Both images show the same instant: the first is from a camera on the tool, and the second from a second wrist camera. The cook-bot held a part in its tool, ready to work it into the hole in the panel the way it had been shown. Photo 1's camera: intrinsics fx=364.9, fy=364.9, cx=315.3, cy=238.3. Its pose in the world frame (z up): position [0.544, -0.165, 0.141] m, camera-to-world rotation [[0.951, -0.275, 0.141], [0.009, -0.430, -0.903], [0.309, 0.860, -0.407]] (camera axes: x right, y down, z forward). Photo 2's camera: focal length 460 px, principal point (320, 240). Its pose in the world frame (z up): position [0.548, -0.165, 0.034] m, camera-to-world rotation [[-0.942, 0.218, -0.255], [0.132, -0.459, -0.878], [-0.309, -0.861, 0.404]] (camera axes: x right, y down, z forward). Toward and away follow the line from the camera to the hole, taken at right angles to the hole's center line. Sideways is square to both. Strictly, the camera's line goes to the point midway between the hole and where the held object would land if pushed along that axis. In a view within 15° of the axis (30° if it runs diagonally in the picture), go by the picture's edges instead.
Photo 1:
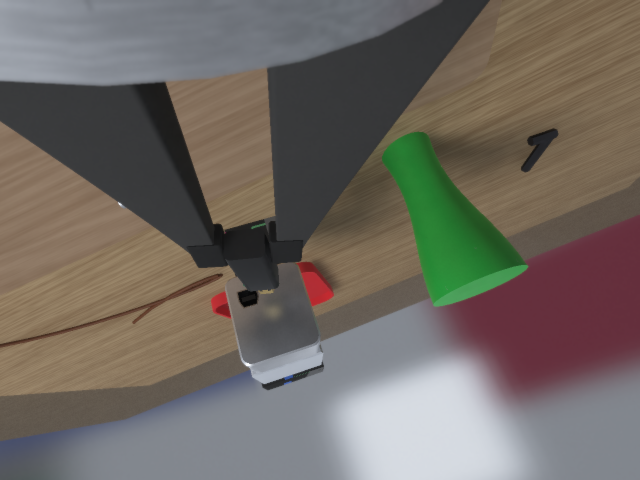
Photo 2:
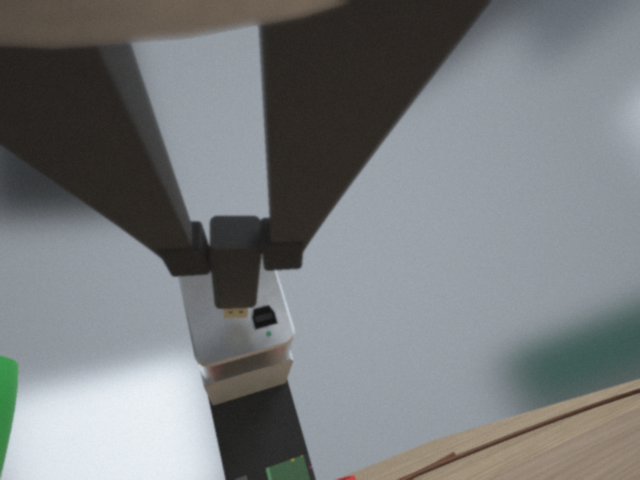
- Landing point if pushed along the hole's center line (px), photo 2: (236, 319)
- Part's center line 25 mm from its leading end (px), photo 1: (257, 268)
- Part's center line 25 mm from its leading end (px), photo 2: (235, 276)
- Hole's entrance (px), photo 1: (248, 297)
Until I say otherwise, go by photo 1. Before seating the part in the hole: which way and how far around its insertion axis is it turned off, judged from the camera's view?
clockwise 12°
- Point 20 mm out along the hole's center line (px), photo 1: (240, 284)
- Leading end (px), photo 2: (235, 308)
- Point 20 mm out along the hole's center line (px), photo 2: (265, 298)
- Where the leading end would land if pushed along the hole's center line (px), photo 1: (269, 294)
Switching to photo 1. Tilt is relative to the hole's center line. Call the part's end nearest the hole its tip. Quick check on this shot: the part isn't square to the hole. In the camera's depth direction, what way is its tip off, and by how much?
Away from the camera, 2°
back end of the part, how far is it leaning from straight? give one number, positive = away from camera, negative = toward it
-2°
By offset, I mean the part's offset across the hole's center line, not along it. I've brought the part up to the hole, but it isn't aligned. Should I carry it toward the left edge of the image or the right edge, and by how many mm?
The left edge, 10 mm
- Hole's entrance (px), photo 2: (263, 316)
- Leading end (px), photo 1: (266, 285)
